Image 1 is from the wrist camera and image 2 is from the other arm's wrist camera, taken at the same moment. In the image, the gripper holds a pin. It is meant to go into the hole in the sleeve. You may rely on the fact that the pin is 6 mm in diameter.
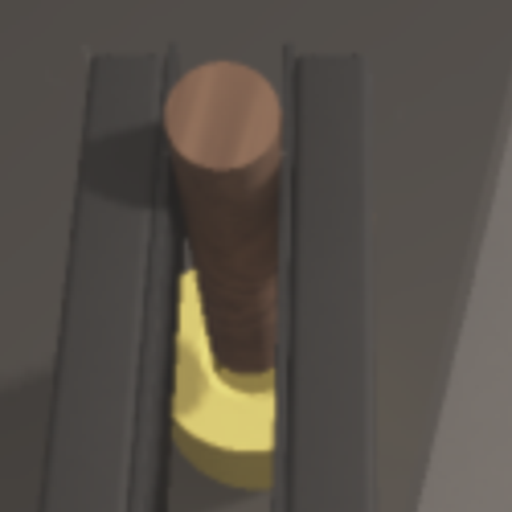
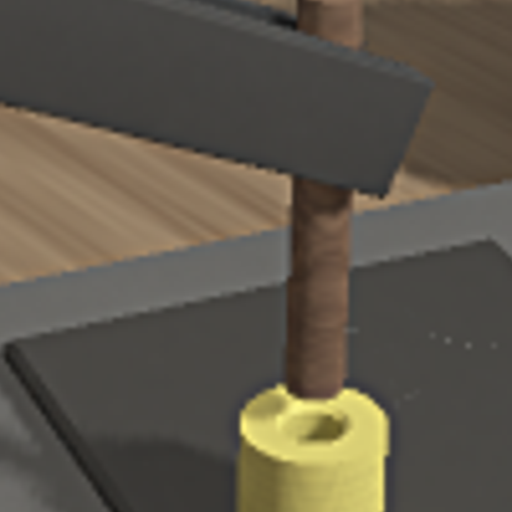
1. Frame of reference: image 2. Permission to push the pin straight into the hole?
Yes. It's lined up and straight, so guide it straight in.
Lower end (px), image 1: (249, 333)
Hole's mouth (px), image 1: (252, 349)
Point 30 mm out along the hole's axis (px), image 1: (234, 223)
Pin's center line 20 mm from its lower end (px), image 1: (238, 249)
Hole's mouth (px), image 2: (313, 422)
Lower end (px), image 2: (313, 385)
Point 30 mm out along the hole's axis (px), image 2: (322, 159)
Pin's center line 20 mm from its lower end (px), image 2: (321, 210)
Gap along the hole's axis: 4 mm
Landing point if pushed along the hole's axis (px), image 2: (312, 422)
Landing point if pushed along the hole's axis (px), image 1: (251, 349)

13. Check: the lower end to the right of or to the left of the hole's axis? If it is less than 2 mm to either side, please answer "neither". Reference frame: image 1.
neither

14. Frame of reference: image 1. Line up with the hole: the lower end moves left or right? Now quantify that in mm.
0 mm
